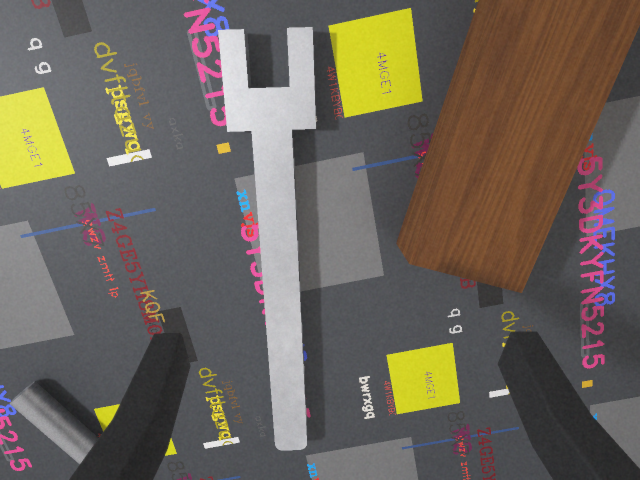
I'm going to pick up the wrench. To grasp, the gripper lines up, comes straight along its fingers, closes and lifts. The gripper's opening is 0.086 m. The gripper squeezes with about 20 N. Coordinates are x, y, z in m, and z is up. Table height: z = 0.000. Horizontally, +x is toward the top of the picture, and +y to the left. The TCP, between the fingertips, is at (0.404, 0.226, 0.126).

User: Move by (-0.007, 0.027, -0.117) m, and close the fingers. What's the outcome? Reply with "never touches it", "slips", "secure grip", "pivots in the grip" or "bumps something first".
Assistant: secure grip

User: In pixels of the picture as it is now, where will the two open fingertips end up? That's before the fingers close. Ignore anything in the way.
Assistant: (197, 245) and (358, 245)

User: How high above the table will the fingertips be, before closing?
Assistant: 0.009 m
